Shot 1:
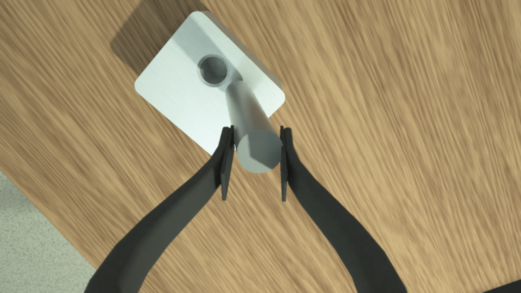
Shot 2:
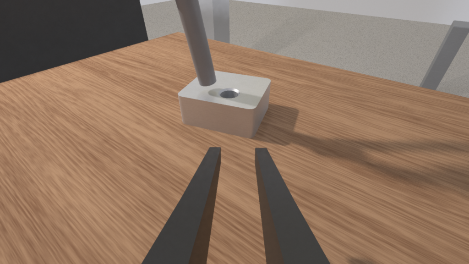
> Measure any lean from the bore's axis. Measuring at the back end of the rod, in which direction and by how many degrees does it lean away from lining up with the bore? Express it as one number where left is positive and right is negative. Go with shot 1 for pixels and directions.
-9.5°
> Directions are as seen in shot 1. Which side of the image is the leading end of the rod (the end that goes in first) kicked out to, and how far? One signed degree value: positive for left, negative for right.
9.5°
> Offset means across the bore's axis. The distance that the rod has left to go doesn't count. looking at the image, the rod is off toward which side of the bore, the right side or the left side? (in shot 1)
the right side
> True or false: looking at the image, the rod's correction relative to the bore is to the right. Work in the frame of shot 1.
False
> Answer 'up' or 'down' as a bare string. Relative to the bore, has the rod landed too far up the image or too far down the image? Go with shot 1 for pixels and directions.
down
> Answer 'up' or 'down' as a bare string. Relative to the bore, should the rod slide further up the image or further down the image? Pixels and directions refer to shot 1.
up
